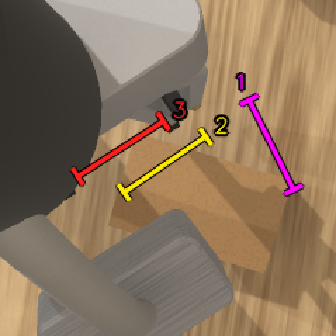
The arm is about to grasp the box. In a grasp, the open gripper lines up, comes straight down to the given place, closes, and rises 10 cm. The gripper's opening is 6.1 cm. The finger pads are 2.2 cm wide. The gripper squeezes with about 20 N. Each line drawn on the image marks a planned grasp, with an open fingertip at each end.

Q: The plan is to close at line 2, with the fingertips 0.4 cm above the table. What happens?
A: A finger hits the box on the way in.
